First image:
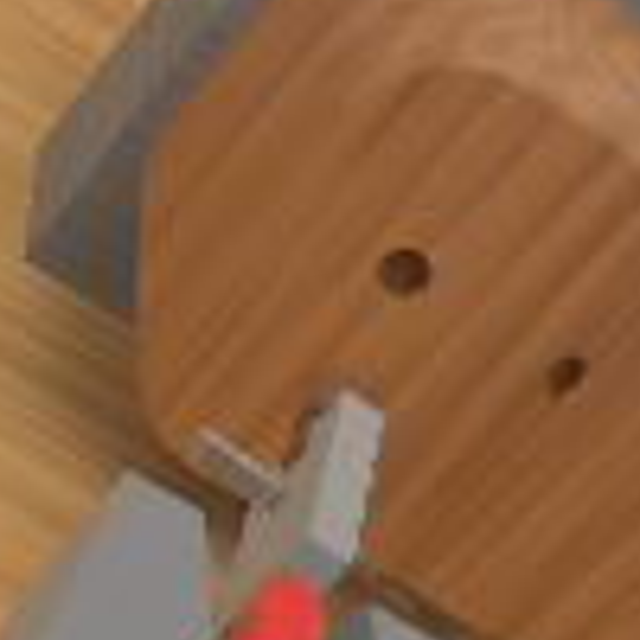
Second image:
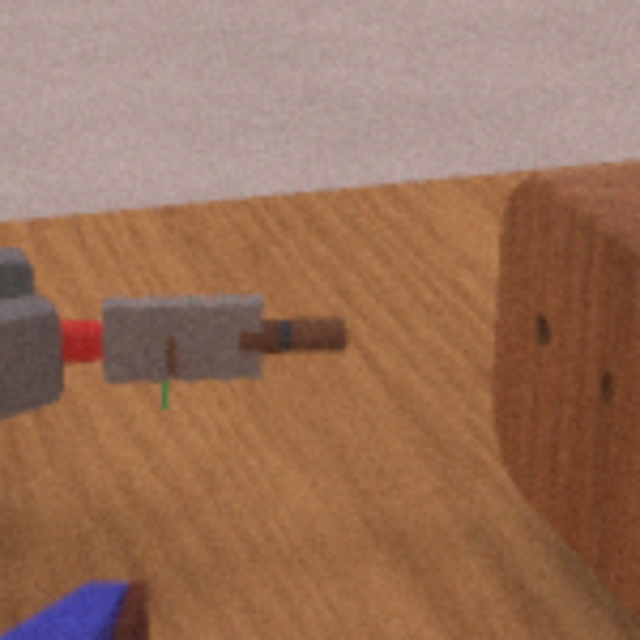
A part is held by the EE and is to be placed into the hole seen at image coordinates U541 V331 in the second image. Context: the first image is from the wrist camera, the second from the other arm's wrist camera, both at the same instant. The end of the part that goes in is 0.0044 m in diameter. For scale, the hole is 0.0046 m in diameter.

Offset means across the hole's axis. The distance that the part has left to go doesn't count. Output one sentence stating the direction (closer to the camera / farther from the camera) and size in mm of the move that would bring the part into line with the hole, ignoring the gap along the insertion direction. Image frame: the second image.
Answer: Move it 7.7 mm closer to the camera.
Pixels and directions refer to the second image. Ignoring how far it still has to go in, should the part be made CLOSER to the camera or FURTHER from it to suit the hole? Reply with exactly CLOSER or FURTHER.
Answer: CLOSER
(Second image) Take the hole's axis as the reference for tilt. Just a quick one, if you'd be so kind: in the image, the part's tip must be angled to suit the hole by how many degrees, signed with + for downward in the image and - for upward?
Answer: -7°
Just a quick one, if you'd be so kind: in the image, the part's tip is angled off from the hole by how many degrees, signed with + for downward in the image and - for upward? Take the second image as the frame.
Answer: +7°
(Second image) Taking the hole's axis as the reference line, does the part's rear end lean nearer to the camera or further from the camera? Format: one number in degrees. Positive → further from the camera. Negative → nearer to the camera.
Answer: 11
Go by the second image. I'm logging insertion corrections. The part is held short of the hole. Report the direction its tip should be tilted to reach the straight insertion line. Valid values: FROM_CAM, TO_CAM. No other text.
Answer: FROM_CAM
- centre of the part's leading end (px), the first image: (334, 390)
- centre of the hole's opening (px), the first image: (403, 274)
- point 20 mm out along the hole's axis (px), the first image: (423, 410)
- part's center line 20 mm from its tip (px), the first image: (301, 520)
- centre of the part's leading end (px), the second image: (344, 334)
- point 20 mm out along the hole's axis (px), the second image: (400, 354)
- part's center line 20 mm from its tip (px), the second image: (189, 338)
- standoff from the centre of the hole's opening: 24.3 mm
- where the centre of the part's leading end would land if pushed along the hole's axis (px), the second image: (512, 308)
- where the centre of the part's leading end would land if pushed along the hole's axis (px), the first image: (319, 224)
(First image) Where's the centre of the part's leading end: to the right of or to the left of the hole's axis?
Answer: left
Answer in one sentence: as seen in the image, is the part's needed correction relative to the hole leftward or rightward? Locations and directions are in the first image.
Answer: Its needed correction is rightward.
